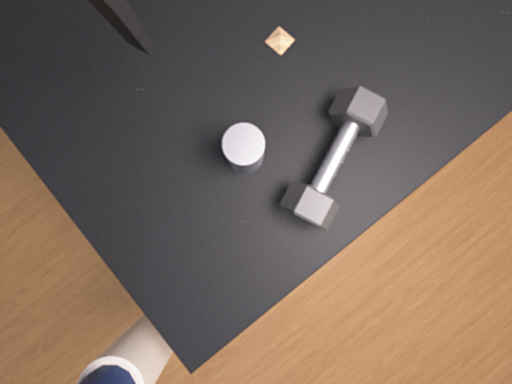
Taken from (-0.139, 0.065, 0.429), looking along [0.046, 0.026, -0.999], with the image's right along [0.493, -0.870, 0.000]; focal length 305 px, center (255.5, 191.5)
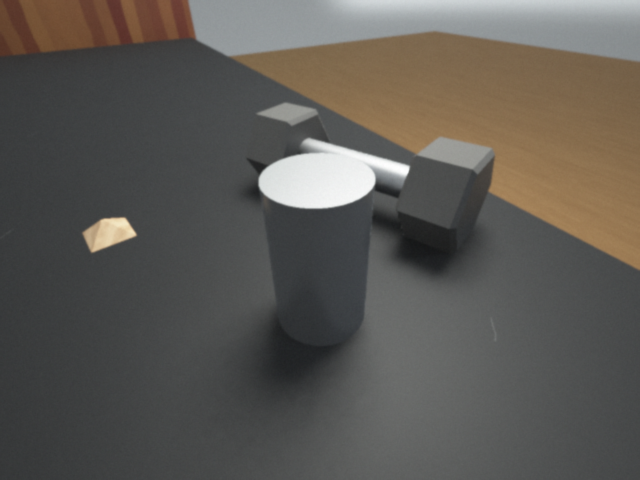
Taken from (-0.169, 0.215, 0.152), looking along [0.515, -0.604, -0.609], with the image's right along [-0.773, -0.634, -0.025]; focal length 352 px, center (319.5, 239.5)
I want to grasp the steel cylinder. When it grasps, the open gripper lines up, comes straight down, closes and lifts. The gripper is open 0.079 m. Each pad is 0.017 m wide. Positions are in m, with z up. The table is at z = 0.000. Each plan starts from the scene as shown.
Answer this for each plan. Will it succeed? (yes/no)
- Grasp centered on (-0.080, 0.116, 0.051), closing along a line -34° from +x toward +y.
yes
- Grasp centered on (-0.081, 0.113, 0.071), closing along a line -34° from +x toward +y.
yes
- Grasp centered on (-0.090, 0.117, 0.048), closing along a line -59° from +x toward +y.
yes
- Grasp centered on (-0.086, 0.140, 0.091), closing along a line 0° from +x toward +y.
no
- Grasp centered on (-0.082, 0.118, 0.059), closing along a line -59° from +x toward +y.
yes
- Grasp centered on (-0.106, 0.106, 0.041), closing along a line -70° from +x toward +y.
no
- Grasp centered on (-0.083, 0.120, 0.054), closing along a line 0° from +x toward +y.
yes
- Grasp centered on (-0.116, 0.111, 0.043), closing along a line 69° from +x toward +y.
no
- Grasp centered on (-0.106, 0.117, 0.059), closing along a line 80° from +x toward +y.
no
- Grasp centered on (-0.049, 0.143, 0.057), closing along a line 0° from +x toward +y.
no
